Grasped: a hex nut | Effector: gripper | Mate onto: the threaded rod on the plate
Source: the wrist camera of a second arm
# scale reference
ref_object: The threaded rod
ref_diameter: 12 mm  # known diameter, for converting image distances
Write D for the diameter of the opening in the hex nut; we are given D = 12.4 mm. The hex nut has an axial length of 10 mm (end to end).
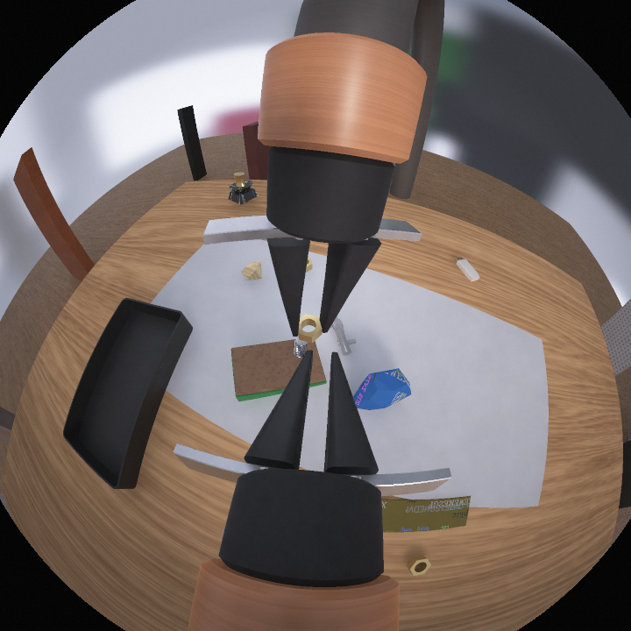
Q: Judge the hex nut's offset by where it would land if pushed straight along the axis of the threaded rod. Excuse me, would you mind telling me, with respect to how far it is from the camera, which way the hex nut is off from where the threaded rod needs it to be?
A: Too near the camera

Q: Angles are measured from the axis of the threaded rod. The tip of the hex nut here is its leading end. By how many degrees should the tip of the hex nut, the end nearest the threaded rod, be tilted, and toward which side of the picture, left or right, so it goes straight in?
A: 9° to the left

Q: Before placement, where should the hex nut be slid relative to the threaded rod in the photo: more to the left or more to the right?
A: It should be slid more to the left.

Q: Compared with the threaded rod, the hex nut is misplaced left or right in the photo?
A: Right

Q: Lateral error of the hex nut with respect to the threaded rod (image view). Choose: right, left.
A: Right
